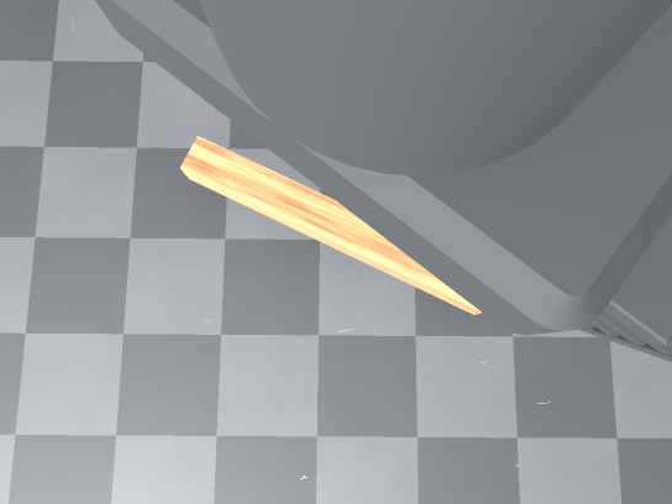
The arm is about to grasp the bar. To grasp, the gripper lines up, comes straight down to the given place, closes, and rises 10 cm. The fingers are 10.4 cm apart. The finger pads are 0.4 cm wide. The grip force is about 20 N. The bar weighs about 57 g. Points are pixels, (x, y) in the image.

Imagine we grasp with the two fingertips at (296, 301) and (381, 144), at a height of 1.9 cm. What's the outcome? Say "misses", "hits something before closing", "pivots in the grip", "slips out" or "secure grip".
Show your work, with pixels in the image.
Way in: clear.
The fingers overlap it by 0.4 cm from their tips.
Width at the pads: 2.1 cm
Once gripped, the pads press on it head-on.
Weight: about 57 g
Center of mass: (337, 226), 0.1 cm horizontally from the middle of where it's gripped
The pads can hold that.
Answer: secure grip
